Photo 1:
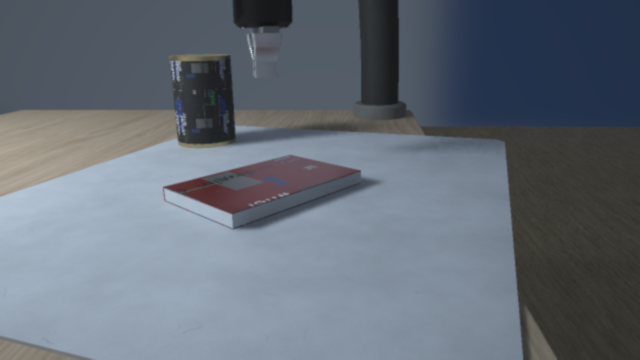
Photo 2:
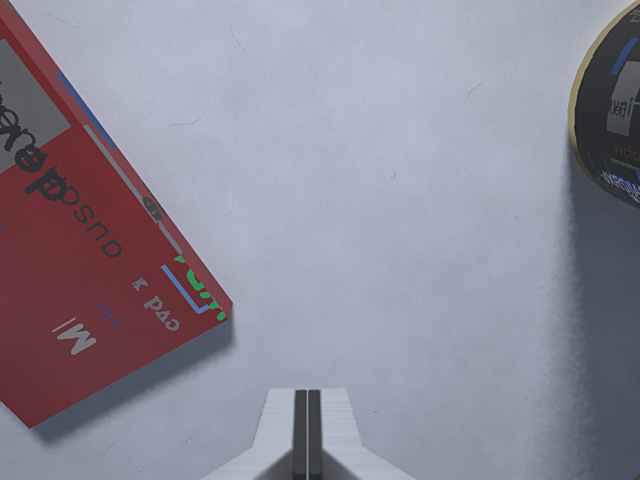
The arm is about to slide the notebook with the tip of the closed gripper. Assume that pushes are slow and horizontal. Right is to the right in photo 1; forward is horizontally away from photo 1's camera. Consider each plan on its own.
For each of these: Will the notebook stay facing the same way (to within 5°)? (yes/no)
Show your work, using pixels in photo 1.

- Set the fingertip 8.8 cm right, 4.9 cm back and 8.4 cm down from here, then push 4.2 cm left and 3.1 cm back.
Center of mass: (266, 185)
Path: (352, 165) to (309, 174)
Looking along the push, its line passes 0.1 cm right of the center of mass.
That leaves almost no lever to turn it.
Answer: yes

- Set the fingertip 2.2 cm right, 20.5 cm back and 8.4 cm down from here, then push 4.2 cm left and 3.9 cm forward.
Center of mass: (266, 185)
Path: (271, 225) to (222, 206)
Looking along the push, its line passes 6.1 cm left of the center of mass.
Pushing on the left turns it clockwise.
Answer: no
